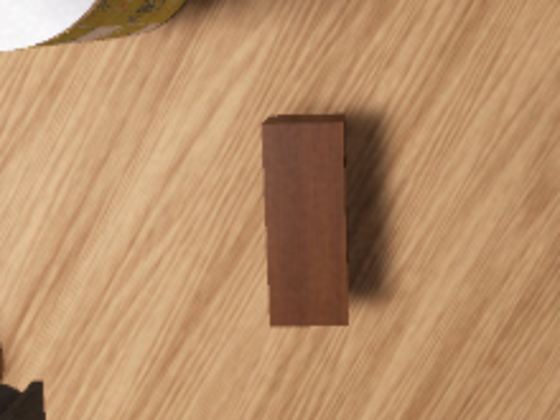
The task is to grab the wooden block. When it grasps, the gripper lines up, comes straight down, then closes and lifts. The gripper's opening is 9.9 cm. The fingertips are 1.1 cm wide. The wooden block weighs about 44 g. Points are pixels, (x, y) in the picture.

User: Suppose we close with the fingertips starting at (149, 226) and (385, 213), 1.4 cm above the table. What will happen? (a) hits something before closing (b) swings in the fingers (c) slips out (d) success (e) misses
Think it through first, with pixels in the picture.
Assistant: Way in: clear.
The fingers overlap it by 1.3 cm from their tips.
Width at the pads: 3.2 cm
Once gripped, the pads press on it head-on.
Weight: about 44 g
Center of mass: (307, 218), 0.1 cm horizontally from the middle of where it's gripped
The pads can hold that.
Answer: d
